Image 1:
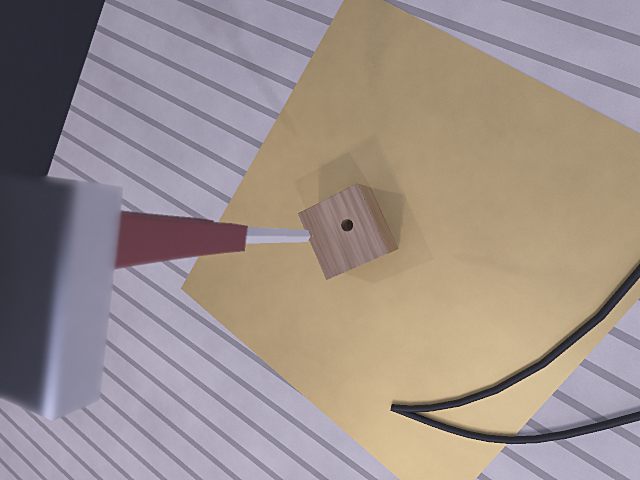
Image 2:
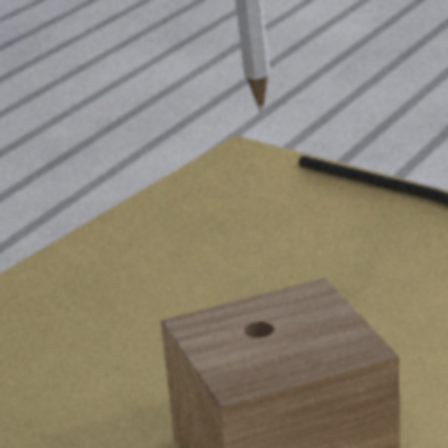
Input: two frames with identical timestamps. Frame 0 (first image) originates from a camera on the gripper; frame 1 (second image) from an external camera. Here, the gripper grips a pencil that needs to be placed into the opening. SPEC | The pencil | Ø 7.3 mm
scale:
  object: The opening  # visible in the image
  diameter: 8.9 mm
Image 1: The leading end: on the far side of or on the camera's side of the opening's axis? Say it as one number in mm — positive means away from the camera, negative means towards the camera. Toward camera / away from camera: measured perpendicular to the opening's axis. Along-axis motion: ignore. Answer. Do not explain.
+1
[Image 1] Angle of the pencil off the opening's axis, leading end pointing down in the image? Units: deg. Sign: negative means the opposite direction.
+3
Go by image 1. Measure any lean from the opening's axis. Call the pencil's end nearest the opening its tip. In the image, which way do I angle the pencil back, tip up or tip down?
Tip up
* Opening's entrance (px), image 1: (347, 225)
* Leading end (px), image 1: (312, 235)
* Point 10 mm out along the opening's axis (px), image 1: (343, 225)
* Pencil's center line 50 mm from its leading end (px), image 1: (270, 235)
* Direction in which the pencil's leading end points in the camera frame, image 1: [0.35, 0.00, 0.94]
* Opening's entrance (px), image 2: (259, 329)
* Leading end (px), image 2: (261, 114)
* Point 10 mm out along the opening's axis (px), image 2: (257, 300)
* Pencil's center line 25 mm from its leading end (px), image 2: (251, 25)
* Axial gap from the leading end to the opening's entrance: 68 mm
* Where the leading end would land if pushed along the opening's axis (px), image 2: (275, 330)
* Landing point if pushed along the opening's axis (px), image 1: (346, 231)
